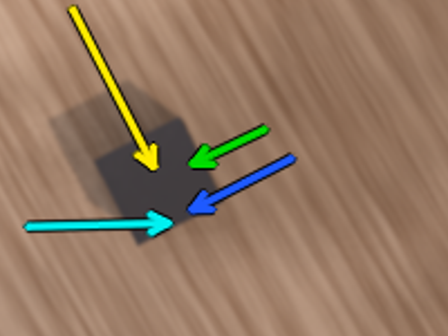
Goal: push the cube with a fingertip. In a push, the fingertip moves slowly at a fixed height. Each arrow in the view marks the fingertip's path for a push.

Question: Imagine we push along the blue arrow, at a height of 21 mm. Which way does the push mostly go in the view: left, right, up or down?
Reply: left

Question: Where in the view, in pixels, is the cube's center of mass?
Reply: [161, 180]

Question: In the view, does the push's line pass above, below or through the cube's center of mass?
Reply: Below it

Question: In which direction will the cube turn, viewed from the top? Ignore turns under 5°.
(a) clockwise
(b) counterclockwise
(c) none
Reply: a
